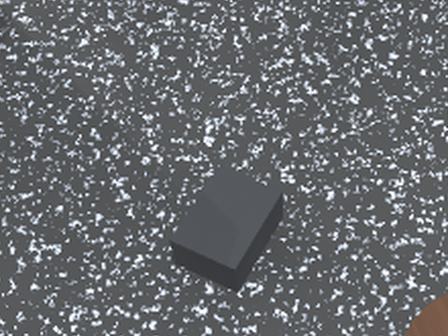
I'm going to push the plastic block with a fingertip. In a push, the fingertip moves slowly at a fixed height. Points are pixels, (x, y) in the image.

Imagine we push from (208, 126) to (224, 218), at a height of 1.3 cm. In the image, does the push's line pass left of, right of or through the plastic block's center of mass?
Through it

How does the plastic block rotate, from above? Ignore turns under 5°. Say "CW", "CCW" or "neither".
neither
